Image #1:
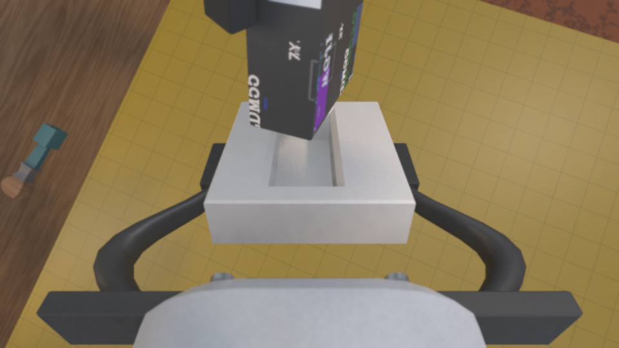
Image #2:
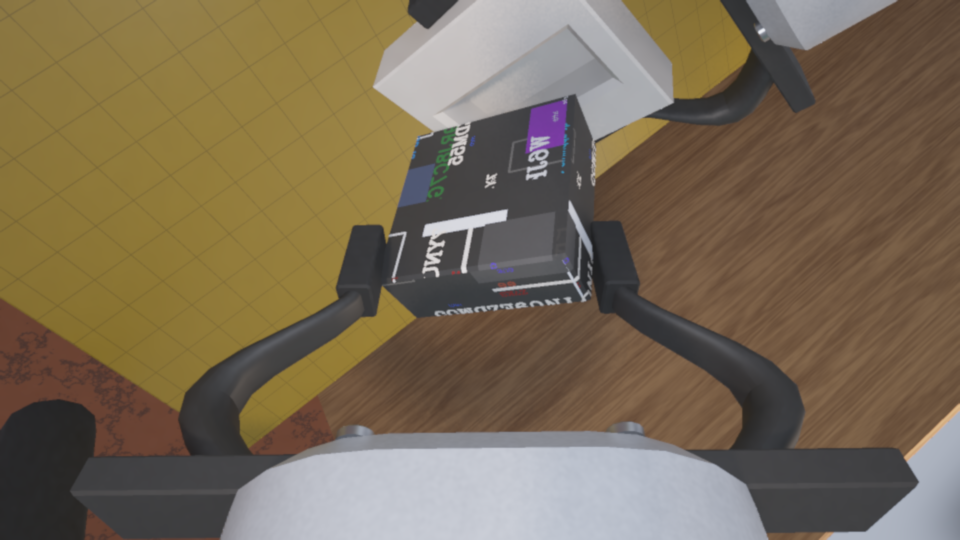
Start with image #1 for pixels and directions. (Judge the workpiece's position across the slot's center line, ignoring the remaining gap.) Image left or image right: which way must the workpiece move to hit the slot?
Image left
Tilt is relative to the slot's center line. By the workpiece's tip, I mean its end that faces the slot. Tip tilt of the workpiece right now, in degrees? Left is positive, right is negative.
+4°
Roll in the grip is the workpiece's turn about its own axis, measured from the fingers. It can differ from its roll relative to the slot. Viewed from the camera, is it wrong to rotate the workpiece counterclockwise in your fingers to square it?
Yes
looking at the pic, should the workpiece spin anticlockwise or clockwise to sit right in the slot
anticlockwise
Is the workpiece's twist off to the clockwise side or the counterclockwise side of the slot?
clockwise
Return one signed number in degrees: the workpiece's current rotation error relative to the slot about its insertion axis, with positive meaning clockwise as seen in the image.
19
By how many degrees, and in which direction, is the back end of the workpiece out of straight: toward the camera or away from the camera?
4°, toward the camera
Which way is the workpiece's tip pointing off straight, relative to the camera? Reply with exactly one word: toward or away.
away
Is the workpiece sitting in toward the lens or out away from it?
out
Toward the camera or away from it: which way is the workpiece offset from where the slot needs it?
Away
